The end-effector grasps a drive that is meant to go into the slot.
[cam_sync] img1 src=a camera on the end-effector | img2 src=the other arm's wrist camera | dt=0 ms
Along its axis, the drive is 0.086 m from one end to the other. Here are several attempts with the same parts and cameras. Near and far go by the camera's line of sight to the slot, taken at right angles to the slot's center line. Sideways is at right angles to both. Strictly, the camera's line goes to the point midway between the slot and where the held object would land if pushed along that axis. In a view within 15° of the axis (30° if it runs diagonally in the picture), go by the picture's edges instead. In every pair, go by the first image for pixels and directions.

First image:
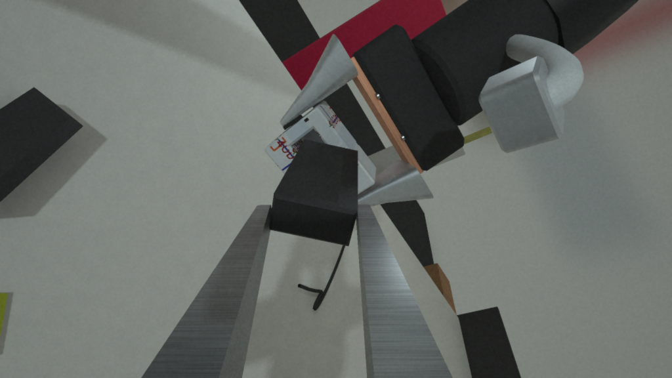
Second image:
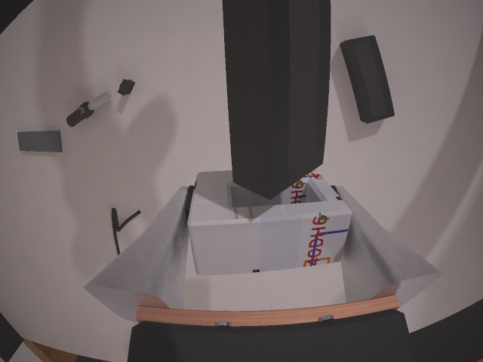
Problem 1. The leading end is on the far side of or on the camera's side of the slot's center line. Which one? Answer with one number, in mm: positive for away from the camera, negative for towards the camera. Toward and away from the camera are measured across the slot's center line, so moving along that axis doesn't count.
-11
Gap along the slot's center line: 13 mm

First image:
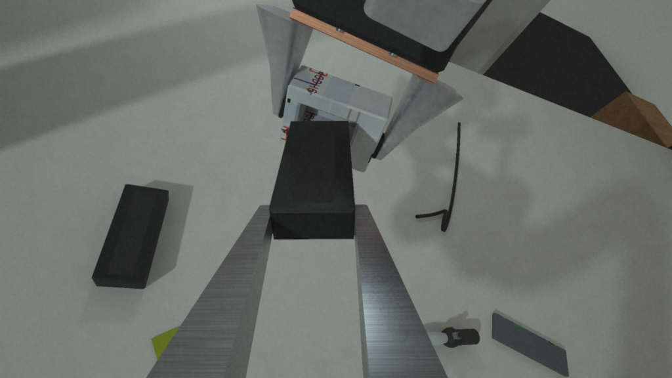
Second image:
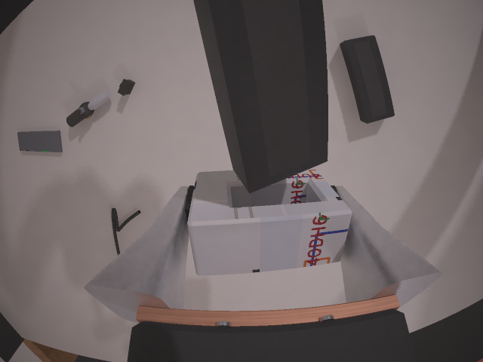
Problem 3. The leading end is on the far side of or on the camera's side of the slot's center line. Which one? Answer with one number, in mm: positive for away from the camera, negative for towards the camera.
-6
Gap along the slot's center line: 13 mm

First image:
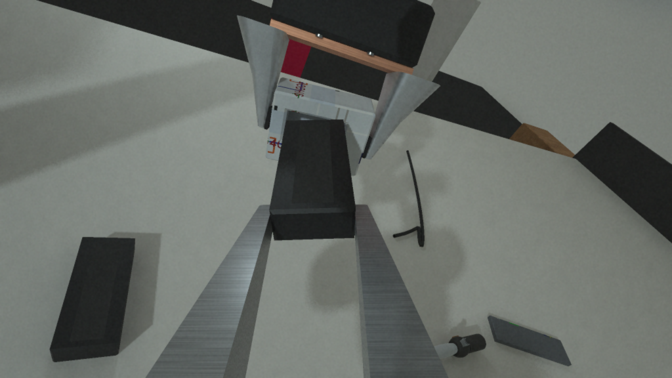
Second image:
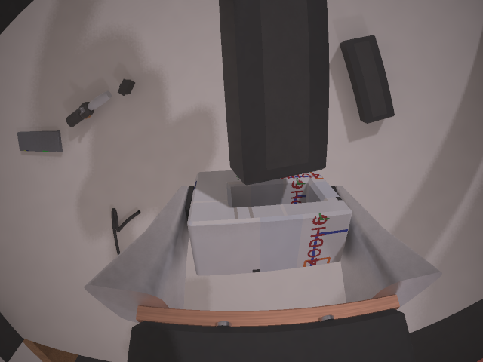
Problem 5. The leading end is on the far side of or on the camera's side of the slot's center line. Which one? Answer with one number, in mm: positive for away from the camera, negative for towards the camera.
-7
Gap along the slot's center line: 13 mm

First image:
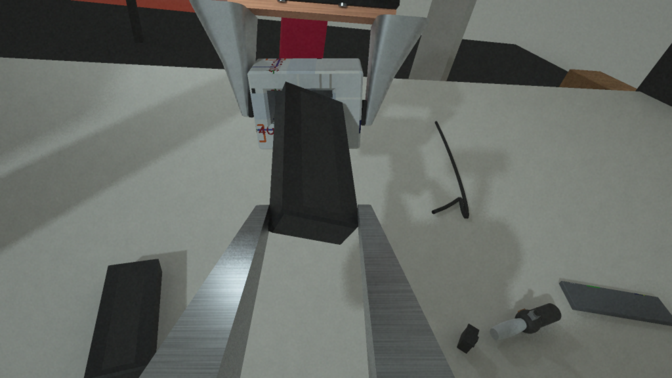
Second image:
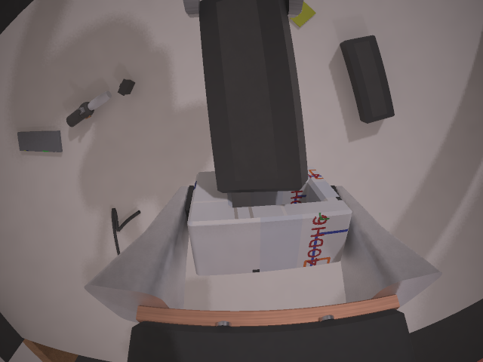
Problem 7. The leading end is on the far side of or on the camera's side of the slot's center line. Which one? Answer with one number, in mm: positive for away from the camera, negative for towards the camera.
-7
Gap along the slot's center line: 5 mm
